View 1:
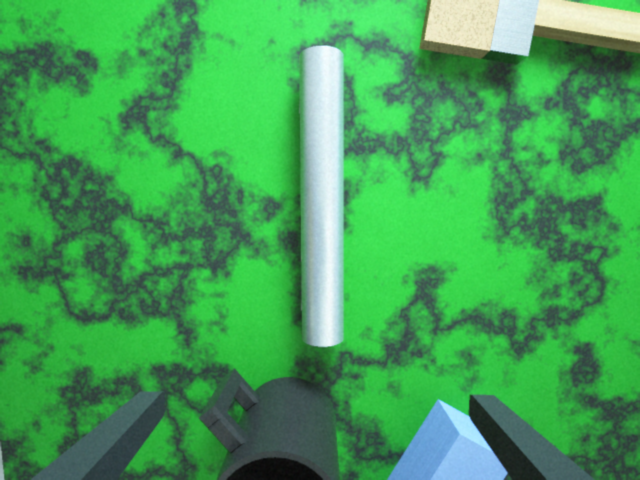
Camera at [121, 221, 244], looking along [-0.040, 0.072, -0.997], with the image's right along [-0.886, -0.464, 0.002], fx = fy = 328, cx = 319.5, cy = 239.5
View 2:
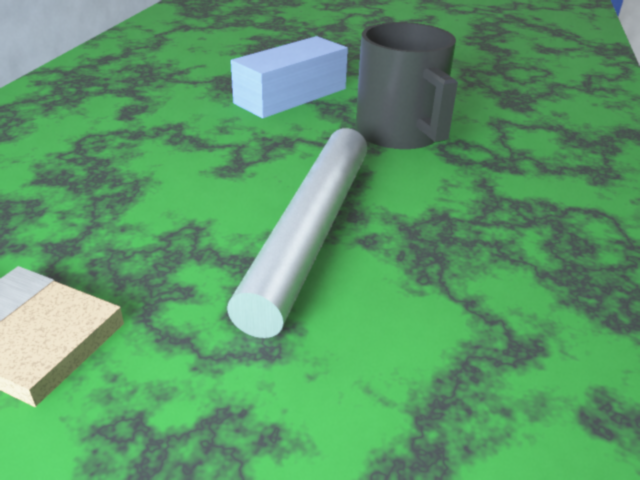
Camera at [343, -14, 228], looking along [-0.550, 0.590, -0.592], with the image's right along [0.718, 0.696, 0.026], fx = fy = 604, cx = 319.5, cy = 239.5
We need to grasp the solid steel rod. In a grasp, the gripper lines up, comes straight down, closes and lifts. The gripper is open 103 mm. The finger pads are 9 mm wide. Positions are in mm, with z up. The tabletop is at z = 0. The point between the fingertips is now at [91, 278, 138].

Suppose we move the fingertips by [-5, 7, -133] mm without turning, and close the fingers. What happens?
It swings in the fingers, since they grip too far from its center of mass.
